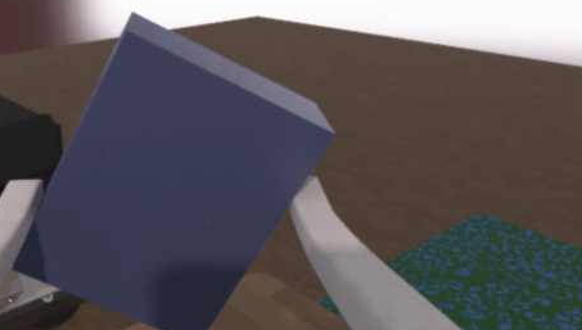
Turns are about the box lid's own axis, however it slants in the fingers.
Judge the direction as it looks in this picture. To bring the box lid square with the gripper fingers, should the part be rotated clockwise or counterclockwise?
counterclockwise
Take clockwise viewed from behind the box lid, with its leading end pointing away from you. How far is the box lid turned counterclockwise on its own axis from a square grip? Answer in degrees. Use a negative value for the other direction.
-28
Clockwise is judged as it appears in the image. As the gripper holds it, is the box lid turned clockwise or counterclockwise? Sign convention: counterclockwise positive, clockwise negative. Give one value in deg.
-28
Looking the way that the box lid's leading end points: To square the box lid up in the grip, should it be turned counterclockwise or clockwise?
counterclockwise
